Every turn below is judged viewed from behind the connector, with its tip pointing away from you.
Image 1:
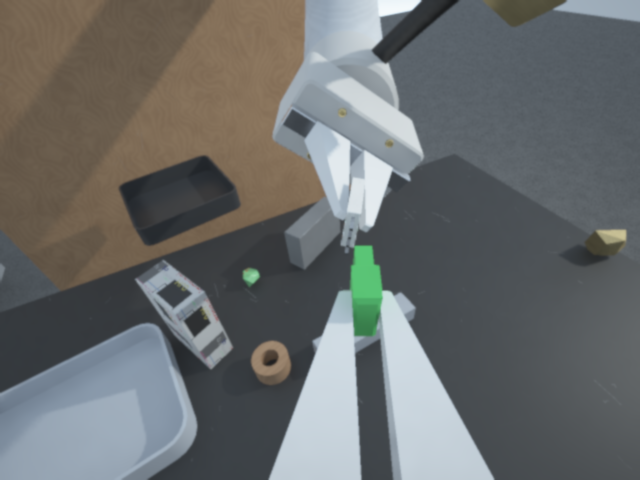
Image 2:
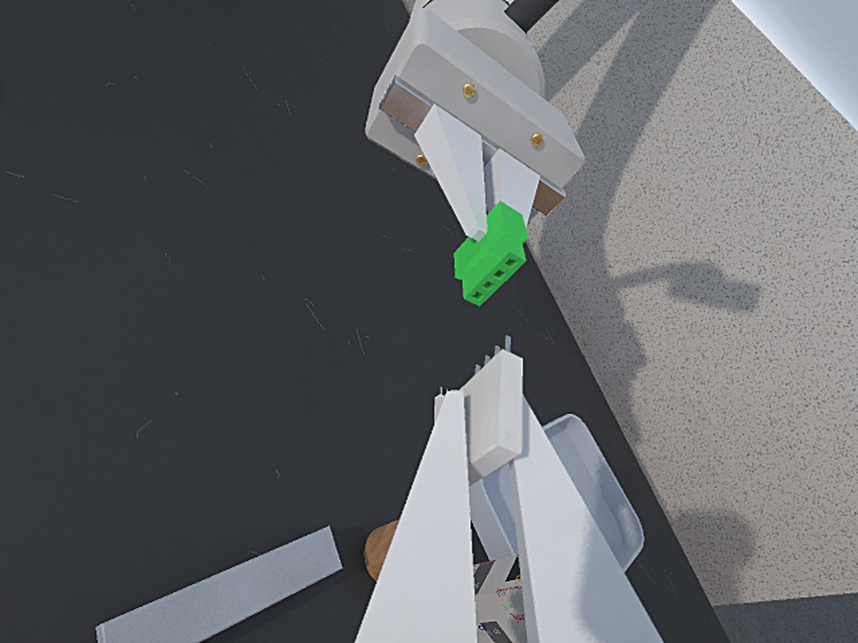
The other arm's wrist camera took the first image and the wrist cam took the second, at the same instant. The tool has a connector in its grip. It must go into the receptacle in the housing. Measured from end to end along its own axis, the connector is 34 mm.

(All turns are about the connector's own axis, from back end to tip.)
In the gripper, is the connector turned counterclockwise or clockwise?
Clockwise
